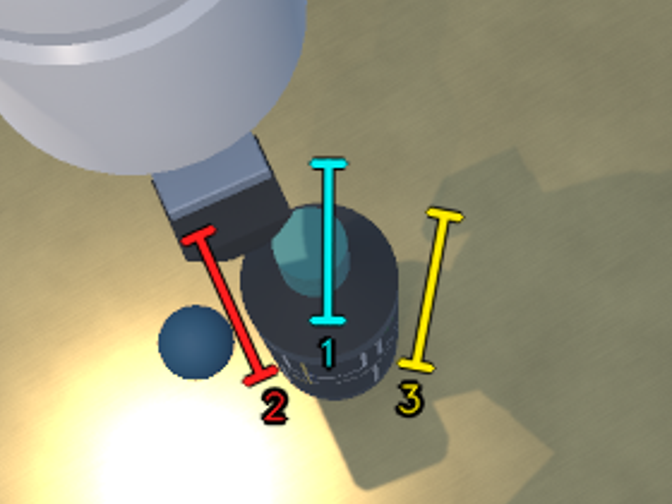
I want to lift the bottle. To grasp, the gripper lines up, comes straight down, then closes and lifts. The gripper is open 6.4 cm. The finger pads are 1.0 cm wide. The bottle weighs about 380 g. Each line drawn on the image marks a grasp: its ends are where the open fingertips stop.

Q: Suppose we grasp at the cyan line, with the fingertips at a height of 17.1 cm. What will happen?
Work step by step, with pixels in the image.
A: Open fingertips: (328, 163) and (327, 320)
Way in: clear.
The fingers overlap it by 2.2 cm from their tips.
Width at the pads: 2.8 cm
Once gripped, the pads press on it head-on.
Weight: about 380 g
Center of mass: (326, 307), 0.6 cm horizontally from the middle of where it's gripped
The pads can hold that.
Answer: It's held firmly, and lifts cleanly.
